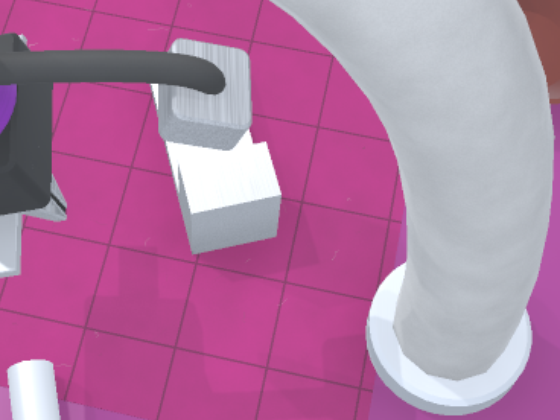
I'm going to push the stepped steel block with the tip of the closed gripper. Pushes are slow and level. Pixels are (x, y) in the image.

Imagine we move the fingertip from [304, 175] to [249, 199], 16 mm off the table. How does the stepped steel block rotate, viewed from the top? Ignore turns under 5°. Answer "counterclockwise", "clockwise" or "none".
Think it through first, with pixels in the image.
In the image, it goes mostly left.
The center of mass is at [219, 174].
The push's line passes below the center of mass.
Pushing left, below the center of mass, turns it clockwise.
Answer: clockwise
